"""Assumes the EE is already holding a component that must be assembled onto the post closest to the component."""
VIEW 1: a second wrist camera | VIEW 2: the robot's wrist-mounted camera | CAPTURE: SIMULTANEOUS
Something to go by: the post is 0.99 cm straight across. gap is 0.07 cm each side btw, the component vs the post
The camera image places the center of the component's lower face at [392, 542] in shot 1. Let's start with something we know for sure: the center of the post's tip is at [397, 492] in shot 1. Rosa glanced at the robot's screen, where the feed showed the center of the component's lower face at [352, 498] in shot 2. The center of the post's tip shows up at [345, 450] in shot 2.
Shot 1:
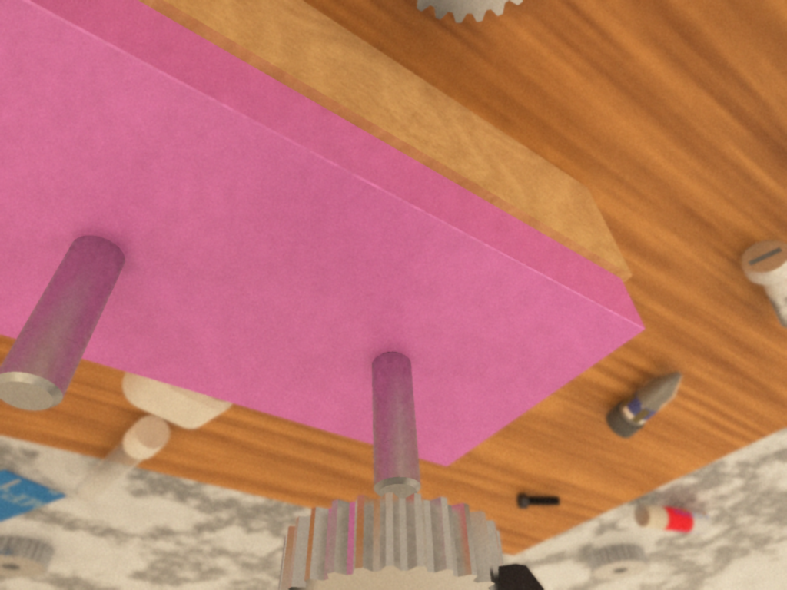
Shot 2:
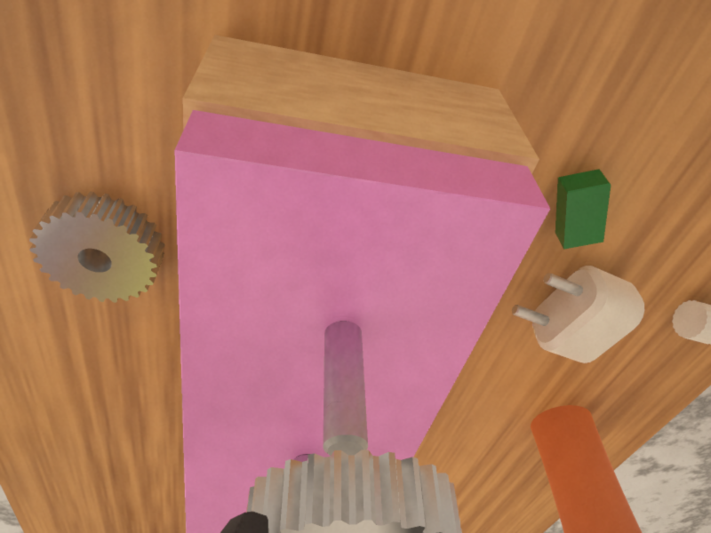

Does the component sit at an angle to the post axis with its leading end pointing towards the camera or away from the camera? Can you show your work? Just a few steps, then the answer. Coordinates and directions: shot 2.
If it were straight, the component would be seen about 66° from end-on
It's seen about 68° from end-on
Its rear end leans 68 - 66 = 2° away from the camera, so its leading end points towards the camera
=> Towards
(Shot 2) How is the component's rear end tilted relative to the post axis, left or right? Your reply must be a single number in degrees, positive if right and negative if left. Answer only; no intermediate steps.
-1
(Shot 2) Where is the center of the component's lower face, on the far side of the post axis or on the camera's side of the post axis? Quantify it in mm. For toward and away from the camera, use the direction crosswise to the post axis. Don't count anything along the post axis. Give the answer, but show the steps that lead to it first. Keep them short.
Shot 2: leading end at [352, 498], post at [345, 450]
Shot 1: leading end at [392, 542], post at [397, 492]
Let g be the gap along the axis, d the offset away from shot 2's camera, and s the offset to the right in shot 2
s ≈ 1.1 mm
In shot 2 it looks 9.2 mm out along the axis: 0.88 g + 0.48 d = 9.2
In shot 1 it looks -1.5 mm across the axis (right is positive): -0.92 d - 0.4 s = -1.5
Solving: g = 9.8 mm, d = 1.2 mm
=> 1.2 mm to the far side
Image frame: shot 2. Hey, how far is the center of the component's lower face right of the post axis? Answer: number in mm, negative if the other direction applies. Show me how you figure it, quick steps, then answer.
Leading end at [352, 498], post at [345, 450]
Gap along the axis ≈ 9.9 mm
Pushed straight on, it lands at [350, 453]
Its miss has a component of 5.1 px right
Scale that way ≈ 4.59 px/mm
Offset = 5.1 / 4.59 = 1.1 mm
=> 1.1
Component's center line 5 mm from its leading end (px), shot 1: [392, 569]
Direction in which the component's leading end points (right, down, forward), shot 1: [-0.02, -0.69, 0.72]
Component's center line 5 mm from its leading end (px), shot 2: [352, 524]
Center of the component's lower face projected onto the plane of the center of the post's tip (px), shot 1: [390, 494]
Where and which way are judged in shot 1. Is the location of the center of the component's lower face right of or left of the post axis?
Left
